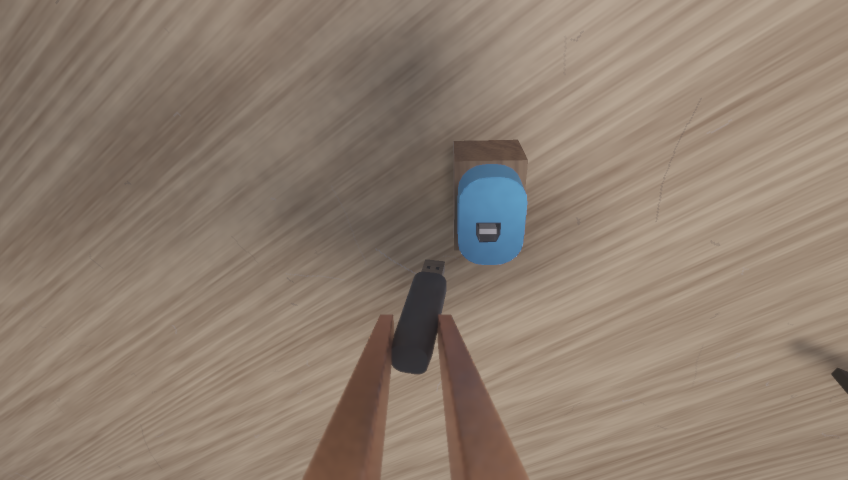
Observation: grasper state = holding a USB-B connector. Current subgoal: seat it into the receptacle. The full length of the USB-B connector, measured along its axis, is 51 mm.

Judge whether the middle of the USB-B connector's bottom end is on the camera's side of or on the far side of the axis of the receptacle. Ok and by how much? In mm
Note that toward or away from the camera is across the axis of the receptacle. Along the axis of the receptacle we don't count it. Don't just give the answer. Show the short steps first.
Leading end at (435, 267), receptacle at (488, 232)
Gap along the axis ≈ 0.6 mm
Pushed straight in, it lands at (435, 266)
Its miss has a component of 31.5 px away from the camera
Scale that way ≈ 2.16 px/mm
Offset = 31.5 / 2.16 = 14.6 mm
Final answer: 14.6 mm to the far side

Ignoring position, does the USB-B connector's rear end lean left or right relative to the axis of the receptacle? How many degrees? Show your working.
Leading end at (435, 267)
50 mm back along its center line: (409, 359)
If it were straight, that would be at (430, 361)
The difference has a component of 21.3 px left
At about 3.29 px/mm, that's 21.3 / 3.29 = 6.5 mm
Its rear end leans asin(6.5 / 50) = 7° that way, so its leading end points right
Final answer: 7° left

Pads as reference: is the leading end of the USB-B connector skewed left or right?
Right

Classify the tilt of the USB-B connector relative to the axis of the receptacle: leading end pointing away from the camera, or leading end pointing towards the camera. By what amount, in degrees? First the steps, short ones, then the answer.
Leading end at (435, 267)
50 mm back along its center line: (409, 359)
If it were straight, that would be at (430, 361)
The difference has a component of 1.6 px towards the camera
At about 2.4 px/mm, that's 1.6 / 2.4 = 0.7 mm
Its rear end leans asin(0.7 / 50) = 1° that way, so its leading end points away from the camera
Final answer: 1° away
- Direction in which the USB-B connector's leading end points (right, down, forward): [0.19, -0.49, 0.85]
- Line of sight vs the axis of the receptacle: 30°
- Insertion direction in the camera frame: [0.07, -0.50, 0.86]
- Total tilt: 7°
